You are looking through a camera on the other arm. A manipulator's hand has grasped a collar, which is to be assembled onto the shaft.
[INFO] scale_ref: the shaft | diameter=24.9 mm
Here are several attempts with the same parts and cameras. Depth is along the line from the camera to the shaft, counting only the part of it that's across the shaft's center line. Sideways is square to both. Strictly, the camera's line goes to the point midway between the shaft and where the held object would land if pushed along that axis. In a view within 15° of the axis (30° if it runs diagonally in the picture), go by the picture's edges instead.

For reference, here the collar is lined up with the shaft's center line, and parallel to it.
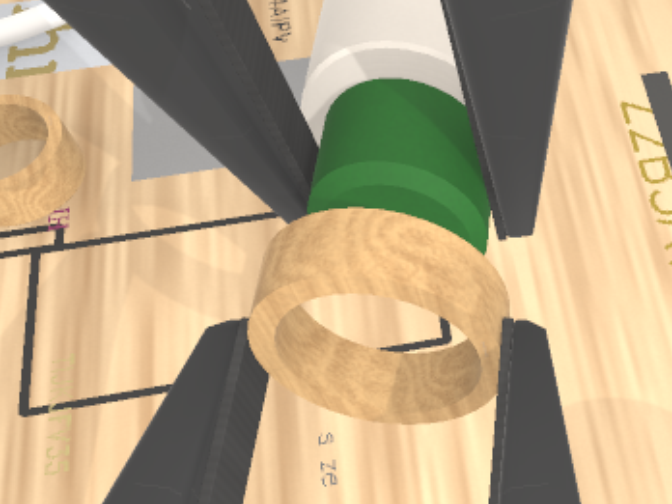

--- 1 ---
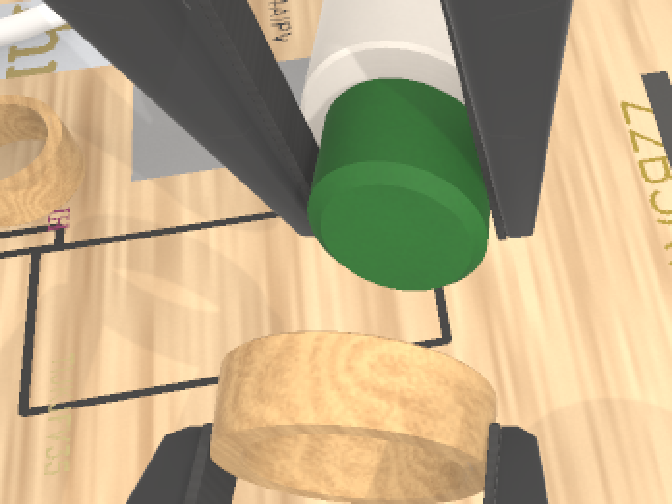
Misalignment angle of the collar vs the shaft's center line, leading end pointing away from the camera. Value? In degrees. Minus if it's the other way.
-11
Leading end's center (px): (365, 389)
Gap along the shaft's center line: 27 mm

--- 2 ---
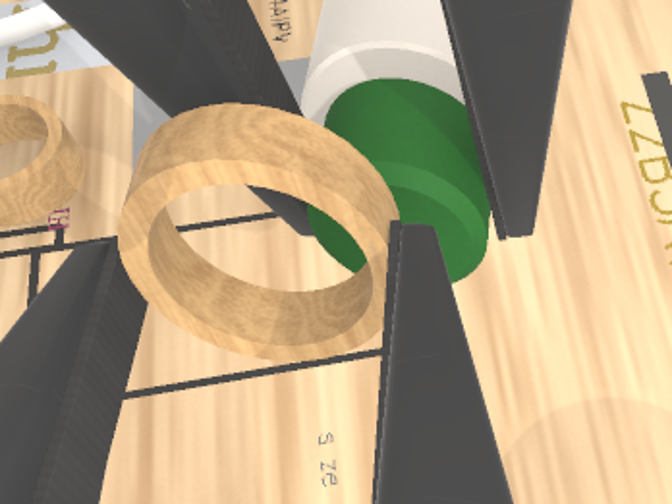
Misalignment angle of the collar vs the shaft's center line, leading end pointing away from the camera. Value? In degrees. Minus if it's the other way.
+8
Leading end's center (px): (274, 217)
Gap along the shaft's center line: 3 mm

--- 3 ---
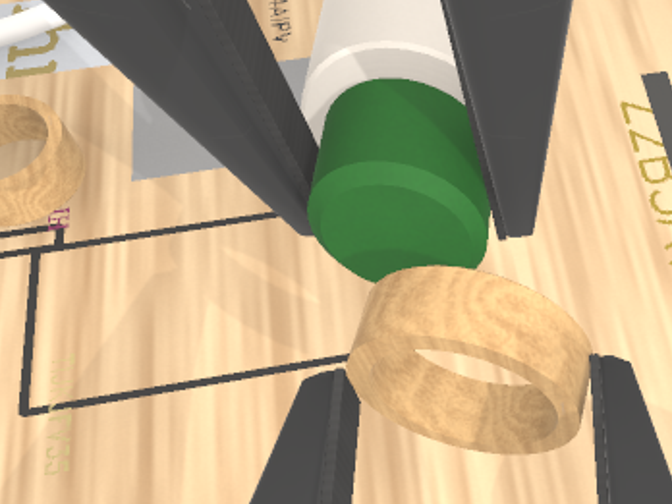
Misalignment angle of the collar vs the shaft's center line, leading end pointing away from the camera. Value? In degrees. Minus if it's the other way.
-7
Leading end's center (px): (481, 337)
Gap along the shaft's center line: 11 mm

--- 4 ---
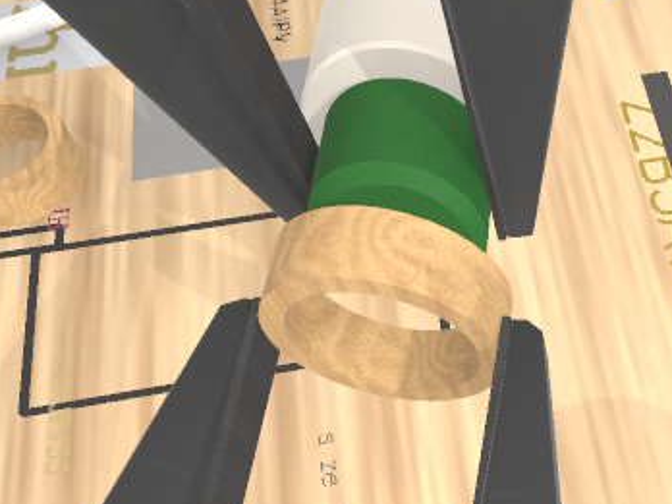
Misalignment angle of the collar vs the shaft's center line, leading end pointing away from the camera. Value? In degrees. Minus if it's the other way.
-8
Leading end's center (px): (397, 280)
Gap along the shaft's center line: 5 mm

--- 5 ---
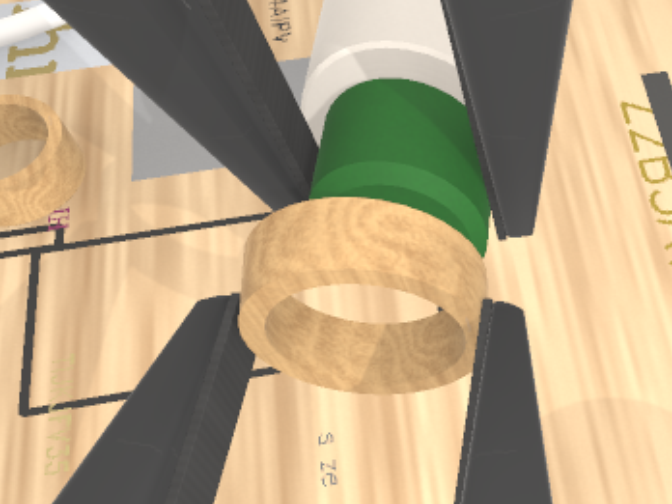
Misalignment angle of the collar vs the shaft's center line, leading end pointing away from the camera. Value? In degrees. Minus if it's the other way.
-5
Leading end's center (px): (370, 273)
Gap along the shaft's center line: 4 mm

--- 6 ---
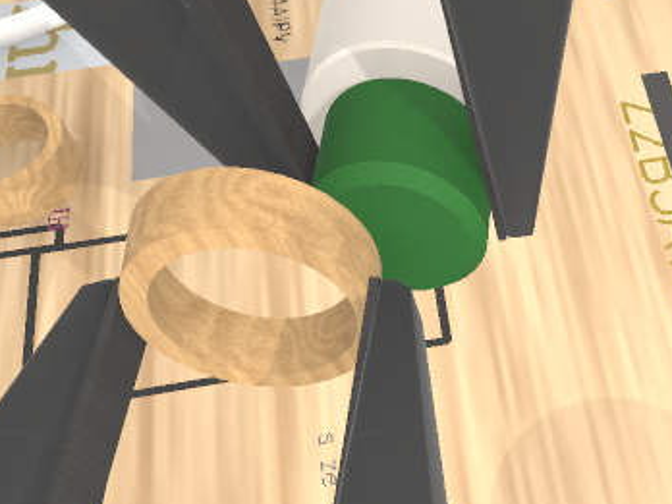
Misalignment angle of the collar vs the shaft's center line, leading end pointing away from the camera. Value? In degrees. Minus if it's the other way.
+3
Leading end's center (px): (261, 258)
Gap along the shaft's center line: 2 mm

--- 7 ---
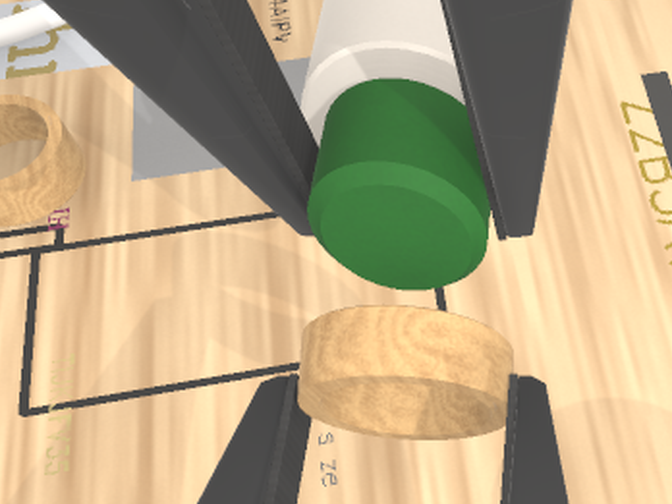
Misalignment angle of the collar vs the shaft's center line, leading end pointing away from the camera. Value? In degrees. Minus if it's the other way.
-14
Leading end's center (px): (410, 347)
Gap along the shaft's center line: 4 mm
